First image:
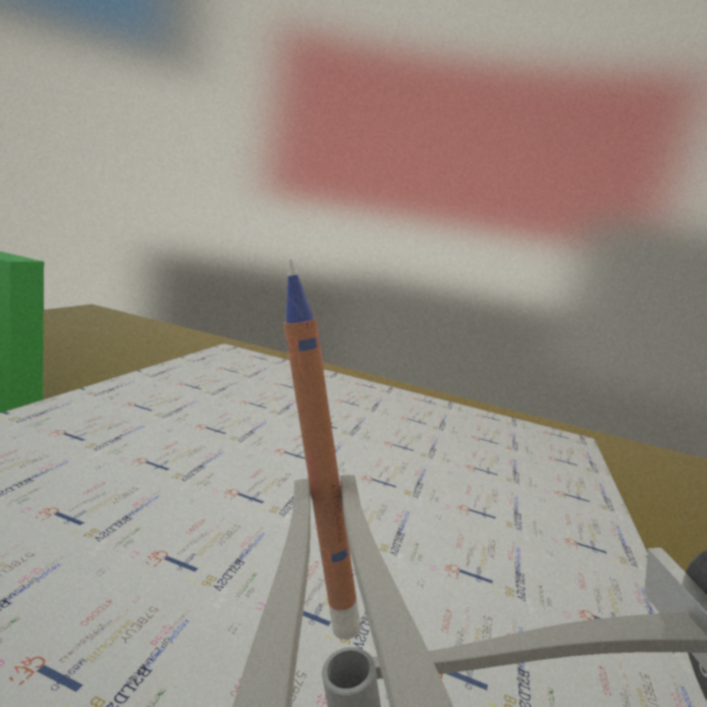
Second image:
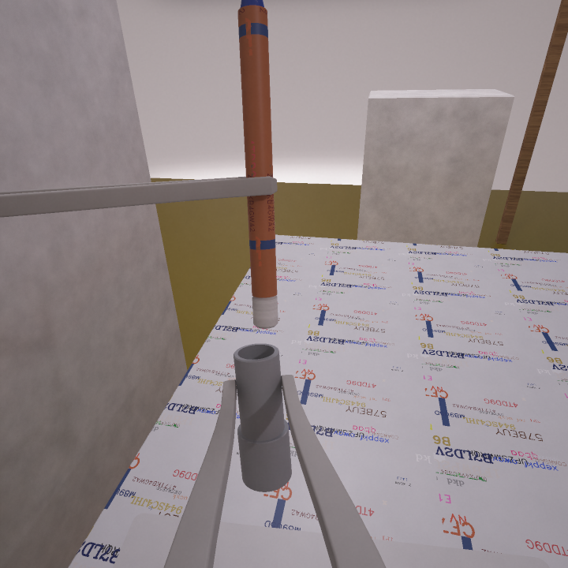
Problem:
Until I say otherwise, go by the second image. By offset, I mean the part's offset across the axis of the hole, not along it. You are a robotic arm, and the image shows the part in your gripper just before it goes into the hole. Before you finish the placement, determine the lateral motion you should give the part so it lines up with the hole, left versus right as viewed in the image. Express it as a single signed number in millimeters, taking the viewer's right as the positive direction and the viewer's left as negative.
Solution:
-4.3 mm
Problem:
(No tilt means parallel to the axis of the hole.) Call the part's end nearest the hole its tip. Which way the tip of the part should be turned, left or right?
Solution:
It should be turned to the right.
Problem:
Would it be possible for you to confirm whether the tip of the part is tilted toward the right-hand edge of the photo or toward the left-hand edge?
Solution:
It is tilted toward the left-hand edge.
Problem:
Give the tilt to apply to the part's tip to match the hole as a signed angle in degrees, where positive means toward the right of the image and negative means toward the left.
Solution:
+2°
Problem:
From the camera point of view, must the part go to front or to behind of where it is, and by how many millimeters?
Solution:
To behind, 0.9 mm
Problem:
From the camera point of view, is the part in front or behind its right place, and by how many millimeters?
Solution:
In front, 0.9 mm
